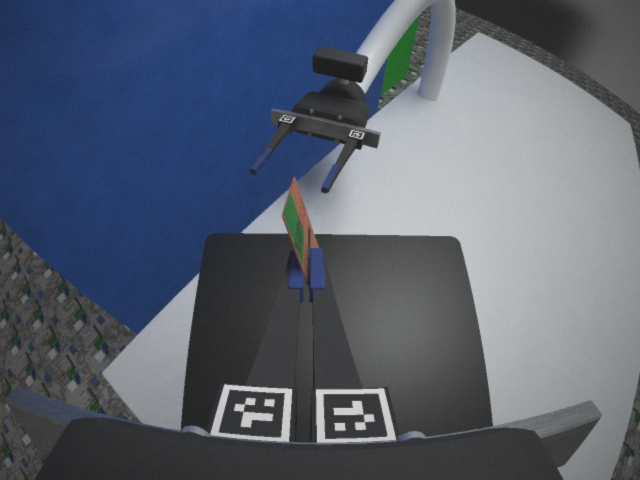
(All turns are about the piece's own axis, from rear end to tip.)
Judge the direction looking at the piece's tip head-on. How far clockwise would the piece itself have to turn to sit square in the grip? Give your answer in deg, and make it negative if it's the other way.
-20
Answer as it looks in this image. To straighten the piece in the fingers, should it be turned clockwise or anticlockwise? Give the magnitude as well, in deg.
clockwise, 20 deg
